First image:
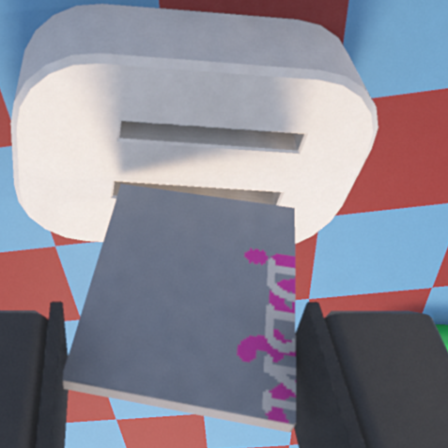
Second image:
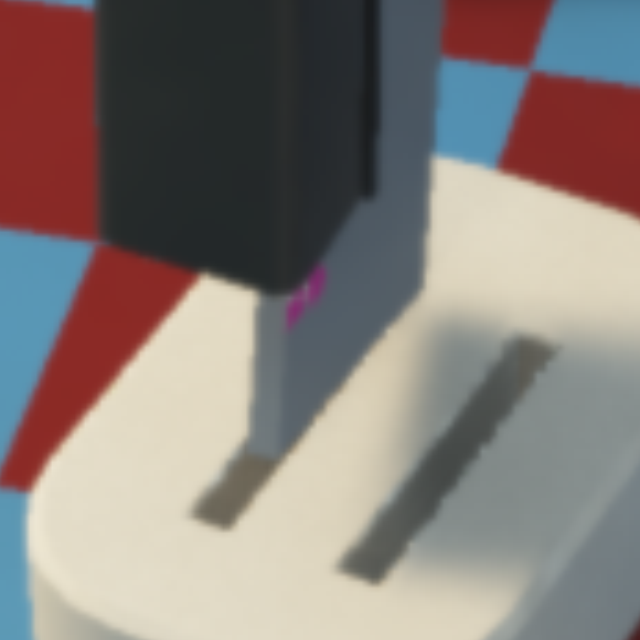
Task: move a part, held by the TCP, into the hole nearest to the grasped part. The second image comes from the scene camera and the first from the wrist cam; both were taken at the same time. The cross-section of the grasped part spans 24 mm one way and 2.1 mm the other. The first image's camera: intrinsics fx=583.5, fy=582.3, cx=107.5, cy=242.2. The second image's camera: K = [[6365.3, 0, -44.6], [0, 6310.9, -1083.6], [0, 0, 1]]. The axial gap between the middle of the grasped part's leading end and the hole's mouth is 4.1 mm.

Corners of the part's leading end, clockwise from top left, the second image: [395, 282], [424, 291], [277, 463], [246, 454]

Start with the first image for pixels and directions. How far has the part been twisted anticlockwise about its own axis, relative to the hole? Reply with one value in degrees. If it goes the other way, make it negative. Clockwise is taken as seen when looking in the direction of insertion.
5

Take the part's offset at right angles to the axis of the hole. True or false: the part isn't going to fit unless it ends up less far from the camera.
False

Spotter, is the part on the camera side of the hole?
Yes

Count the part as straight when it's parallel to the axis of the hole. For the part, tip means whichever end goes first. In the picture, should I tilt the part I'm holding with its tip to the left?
Yes
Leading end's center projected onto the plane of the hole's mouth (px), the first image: [202, 180]
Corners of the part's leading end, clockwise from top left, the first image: [121, 182], [295, 206], [291, 217], [120, 193]
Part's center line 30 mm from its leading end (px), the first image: [176, 389]
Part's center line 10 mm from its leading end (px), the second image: [346, 232]
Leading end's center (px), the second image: [337, 370]
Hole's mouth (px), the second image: [303, 402]

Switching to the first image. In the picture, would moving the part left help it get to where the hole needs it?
Yes
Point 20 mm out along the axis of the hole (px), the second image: [292, 160]

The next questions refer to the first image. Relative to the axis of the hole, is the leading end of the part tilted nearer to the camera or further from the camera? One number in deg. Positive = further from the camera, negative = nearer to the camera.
3

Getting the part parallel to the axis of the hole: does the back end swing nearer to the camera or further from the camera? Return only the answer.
Further
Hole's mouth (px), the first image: [196, 195]
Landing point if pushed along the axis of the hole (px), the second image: [339, 419]
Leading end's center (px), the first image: [205, 200]
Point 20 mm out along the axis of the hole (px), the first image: [211, 303]

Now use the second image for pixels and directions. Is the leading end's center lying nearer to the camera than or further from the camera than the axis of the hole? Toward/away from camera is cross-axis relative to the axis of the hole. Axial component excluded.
Nearer
